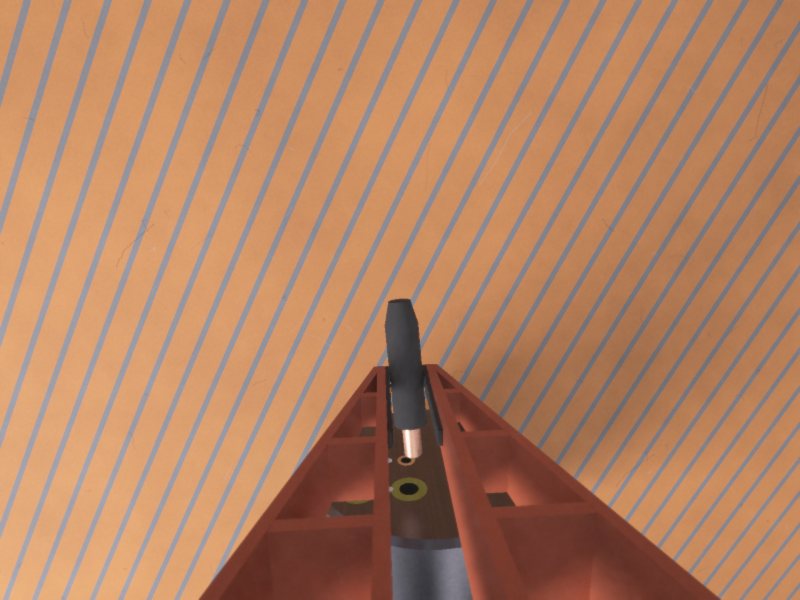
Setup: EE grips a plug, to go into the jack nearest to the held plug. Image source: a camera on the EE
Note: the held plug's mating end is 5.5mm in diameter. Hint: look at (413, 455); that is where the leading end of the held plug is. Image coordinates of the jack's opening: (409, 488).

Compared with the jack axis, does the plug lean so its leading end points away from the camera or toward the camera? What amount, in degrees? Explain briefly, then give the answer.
If it were straight, the plug would be seen about 58° from end-on
It's seen about 60° from end-on
Its back end leans 60 - 58 = 2° away from the camera, so its leading end points toward the camera
So: toward, 2°
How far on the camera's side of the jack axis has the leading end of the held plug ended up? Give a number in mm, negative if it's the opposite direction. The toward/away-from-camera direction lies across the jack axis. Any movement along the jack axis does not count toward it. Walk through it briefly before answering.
Leading end at (413, 455), jack at (409, 488)
Gap along the axis ≈ 11.2 mm
Pushed straight in, it lands at (414, 486)
Its miss has a component of 2.3 px away from the camera
Scale that way ≈ 1.98 px/mm
Offset = 2.3 / 1.98 = 1.2 mm
So: -1.2
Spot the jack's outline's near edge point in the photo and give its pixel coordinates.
(409, 495)
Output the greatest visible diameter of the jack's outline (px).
20 px
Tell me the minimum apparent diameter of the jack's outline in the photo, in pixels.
12 px
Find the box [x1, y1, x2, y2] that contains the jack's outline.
[399, 482, 418, 495]
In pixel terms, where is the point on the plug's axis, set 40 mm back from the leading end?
(402, 332)
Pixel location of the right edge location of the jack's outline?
(418, 488)
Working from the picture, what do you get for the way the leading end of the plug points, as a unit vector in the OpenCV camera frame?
[0.09, 0.98, 0.20]
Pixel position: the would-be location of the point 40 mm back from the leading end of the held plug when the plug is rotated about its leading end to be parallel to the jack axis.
(411, 333)
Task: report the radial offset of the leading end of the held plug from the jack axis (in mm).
2.1 mm
